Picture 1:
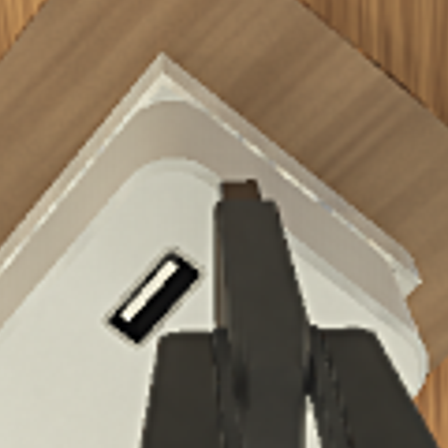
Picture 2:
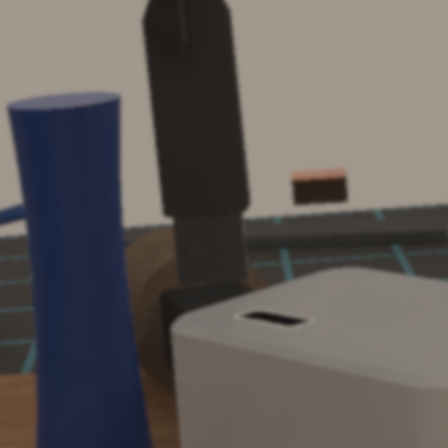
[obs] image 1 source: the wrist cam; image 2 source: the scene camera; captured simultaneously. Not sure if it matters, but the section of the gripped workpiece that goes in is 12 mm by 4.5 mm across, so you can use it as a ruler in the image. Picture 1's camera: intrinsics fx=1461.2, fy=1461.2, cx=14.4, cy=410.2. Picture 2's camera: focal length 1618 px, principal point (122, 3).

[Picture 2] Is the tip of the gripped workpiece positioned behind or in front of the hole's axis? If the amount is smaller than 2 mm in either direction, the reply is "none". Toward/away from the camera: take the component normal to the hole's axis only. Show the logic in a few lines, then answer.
Picture 2: tip at (214, 279), hole at (274, 318)
Picture 1: tip at (238, 228), hole at (154, 297)
Let g be the gap along the axis, d the offset away from picture 2's camera, and s the offset to the right in picture 2
s ≈ -9.5 mm
In picture 2 it looks 7.3 mm out along the axis: 0.97 g + 0.26 d = 7.3
In picture 1 it looks 10.1 mm across the axis (right is positive): 0.99 d + 0.11 s = 10.1
Solving: g = 4.5 mm, d = 11.3 mm
Final answer: behind

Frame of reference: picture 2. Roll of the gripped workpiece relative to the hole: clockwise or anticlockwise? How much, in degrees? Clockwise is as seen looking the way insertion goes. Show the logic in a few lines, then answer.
Across its tip, its midline runs from (180, 281) to (248, 277)
Matched to the hole, that would run from (191, 276) to (238, 283)
So it's rolled about 41° anticlockwise
Final answer: 41° anticlockwise
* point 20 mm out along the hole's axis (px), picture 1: (155, 365)
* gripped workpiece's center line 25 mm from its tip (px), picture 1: (252, 304)
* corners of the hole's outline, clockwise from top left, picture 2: (236, 316), (258, 309), (312, 320), (290, 327)
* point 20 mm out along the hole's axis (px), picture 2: (264, 200)
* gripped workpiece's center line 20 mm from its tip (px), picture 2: (202, 166)
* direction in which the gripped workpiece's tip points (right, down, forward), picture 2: [0.11, 0.99, 0.06]
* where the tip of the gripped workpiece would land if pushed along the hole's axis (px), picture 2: (216, 305)
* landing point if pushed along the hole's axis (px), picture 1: (235, 215)

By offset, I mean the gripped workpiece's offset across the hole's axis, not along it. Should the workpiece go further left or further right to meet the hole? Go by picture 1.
left
